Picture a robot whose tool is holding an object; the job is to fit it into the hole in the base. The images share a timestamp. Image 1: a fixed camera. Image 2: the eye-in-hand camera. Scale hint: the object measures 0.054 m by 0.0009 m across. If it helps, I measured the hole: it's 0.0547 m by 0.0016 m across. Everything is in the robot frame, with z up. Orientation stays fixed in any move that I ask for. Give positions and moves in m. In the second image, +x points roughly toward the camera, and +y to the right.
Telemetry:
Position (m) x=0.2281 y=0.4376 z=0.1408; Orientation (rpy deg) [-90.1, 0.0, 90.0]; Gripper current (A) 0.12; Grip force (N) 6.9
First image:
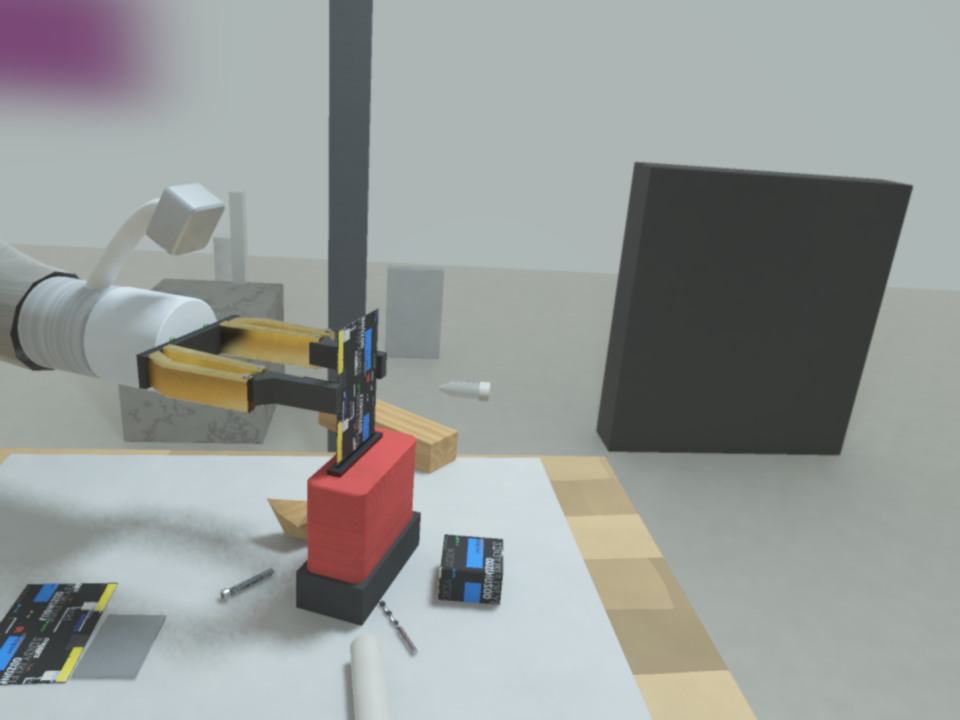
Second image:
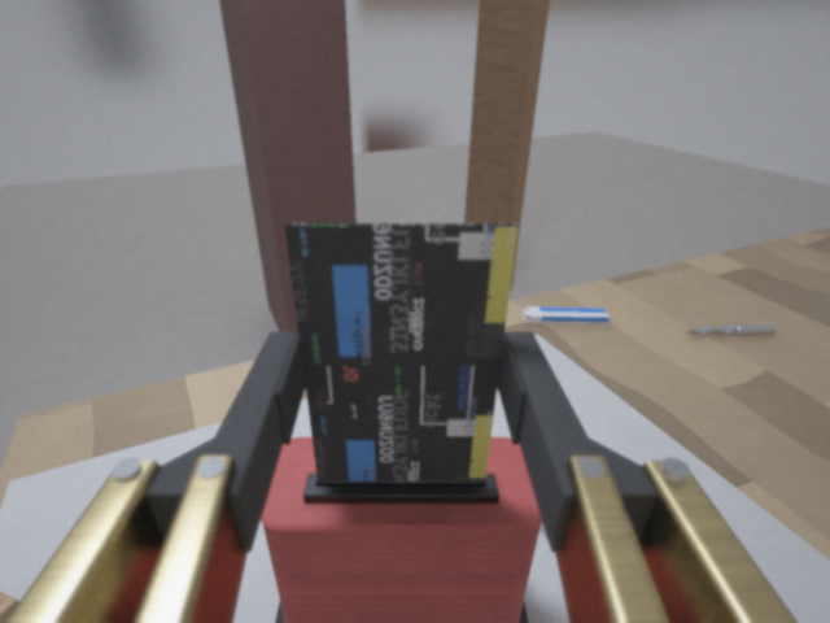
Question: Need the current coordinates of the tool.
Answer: x=0.2281 y=0.4376 z=0.1408
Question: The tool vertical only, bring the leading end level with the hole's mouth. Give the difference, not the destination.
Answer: x=0.0000 y=0.0000 z=-0.0016
